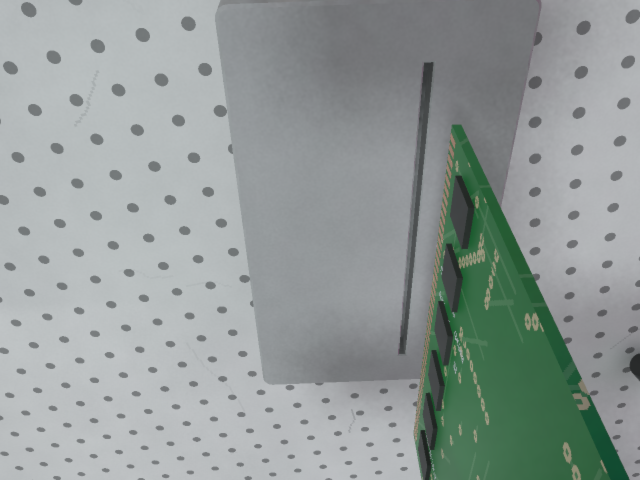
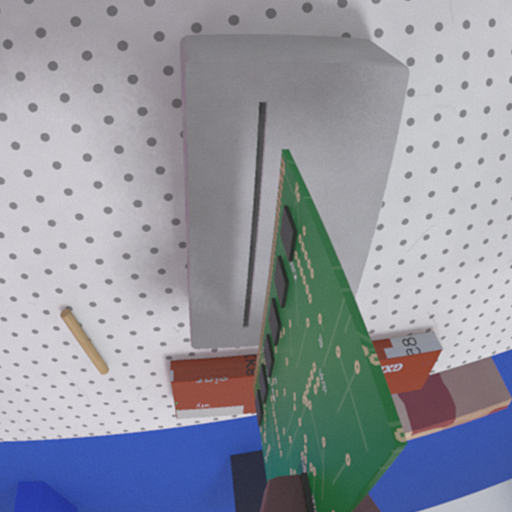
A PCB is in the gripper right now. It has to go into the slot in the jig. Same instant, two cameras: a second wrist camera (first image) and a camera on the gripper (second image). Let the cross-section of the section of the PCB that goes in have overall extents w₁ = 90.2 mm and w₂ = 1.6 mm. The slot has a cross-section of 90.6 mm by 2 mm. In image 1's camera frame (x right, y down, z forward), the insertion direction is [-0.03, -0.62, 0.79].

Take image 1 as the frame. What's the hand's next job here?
It's lined up and straight, so slide it straight in.
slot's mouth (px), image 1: (413, 236)
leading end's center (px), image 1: (431, 312)
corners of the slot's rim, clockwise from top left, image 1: (423, 71), (433, 71), (405, 350), (399, 350)
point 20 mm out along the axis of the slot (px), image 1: (426, 290)
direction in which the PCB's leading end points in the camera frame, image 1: [-0.03, -0.62, 0.79]
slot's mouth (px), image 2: (254, 235)
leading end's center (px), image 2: (268, 294)
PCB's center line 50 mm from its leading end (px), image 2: (303, 459)
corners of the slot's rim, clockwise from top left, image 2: (259, 108), (266, 108), (248, 324), (243, 324)
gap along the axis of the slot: 26.7 mm
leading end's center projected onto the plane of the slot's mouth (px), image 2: (254, 234)
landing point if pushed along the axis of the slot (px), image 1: (412, 236)
